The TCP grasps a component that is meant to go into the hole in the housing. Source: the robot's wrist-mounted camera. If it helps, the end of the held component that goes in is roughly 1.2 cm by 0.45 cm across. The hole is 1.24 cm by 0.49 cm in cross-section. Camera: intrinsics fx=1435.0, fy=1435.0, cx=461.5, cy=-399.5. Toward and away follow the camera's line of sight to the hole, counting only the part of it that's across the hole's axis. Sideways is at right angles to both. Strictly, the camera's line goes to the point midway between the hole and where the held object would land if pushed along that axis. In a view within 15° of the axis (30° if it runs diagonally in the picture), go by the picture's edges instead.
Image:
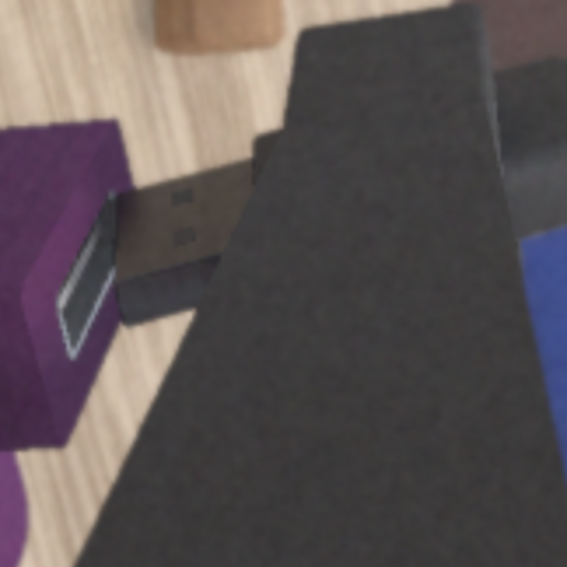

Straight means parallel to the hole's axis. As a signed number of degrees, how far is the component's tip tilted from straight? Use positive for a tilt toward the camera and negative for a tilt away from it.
+14°
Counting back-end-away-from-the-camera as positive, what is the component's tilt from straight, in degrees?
14 degrees
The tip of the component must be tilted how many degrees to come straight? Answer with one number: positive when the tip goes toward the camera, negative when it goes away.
-14°
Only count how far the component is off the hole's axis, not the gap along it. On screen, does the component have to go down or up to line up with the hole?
Down
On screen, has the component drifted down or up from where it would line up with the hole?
Up
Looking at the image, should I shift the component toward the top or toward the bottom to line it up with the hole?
Shift it toward the bottom of the image.
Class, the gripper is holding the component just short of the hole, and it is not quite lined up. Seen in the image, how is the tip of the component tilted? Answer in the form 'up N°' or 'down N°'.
down 11°
